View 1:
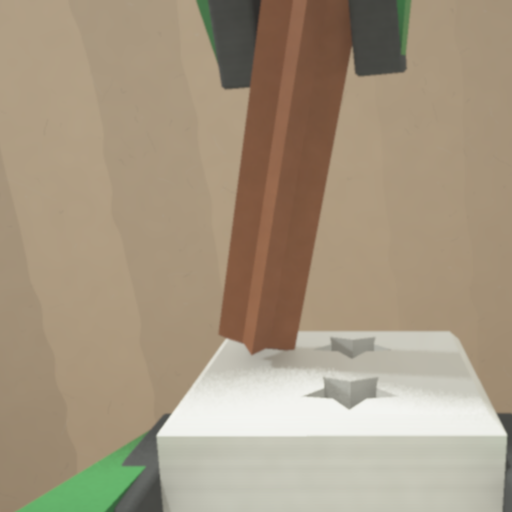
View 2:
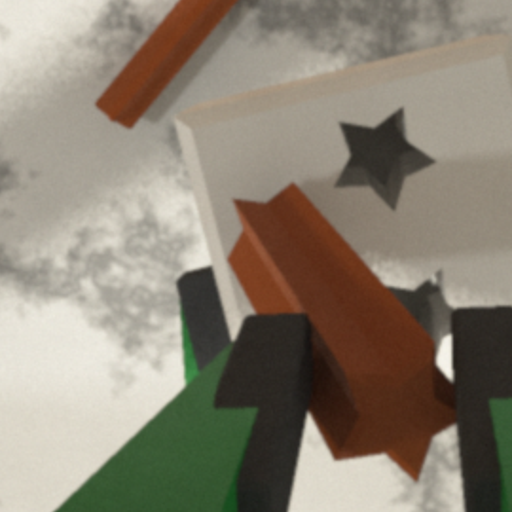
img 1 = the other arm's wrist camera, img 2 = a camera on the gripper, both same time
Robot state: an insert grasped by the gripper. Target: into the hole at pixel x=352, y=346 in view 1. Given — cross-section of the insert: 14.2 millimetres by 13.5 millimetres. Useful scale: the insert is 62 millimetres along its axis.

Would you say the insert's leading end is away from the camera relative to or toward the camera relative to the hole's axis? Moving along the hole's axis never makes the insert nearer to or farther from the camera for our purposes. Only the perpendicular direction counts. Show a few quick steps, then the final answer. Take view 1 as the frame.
Tip at (258, 340), hole at (352, 346)
Gap along the axis ≈ 2.8 mm
Pushed straight in, it lands at (258, 354)
Its miss has a component of 6.3 px toward the camera
Scale that way ≈ 1.56 px/mm
Offset = 6.3 / 1.56 = 4.0 mm
=> Toward

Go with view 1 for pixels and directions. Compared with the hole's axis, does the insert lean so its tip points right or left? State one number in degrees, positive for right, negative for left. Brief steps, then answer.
Tip at (258, 340)
50 mm back along its center line: (303, 57)
If it were straight, that would be at (246, 52)
The difference has a component of 59.5 px right
At about 6.29 px/mm, that's 59.5 / 6.29 = 9.5 mm
Its back end leans asin(9.5 / 50) = 11° that way, so its tip points left
=> -11

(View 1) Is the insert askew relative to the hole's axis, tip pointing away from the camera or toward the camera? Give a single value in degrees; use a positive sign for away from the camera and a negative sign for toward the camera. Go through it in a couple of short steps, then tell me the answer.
If it were straight, the insert would be seen about 74° from end-on
It's seen about 62° from end-on
Its back end leans 74 - 62 = 12° toward the camera, so its tip points away from the camera
=> 12
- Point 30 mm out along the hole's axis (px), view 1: (351, 190)
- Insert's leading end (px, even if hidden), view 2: (271, 228)
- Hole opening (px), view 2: (381, 157)
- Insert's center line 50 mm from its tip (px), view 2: (370, 368)
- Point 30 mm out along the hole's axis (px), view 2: (393, 184)
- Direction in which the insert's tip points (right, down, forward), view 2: [-0.33, -0.22, 0.92]
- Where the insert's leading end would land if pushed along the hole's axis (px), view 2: (272, 224)

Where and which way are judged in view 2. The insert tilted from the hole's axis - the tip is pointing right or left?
Left

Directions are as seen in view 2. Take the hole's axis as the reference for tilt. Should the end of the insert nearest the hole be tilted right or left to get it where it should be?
right
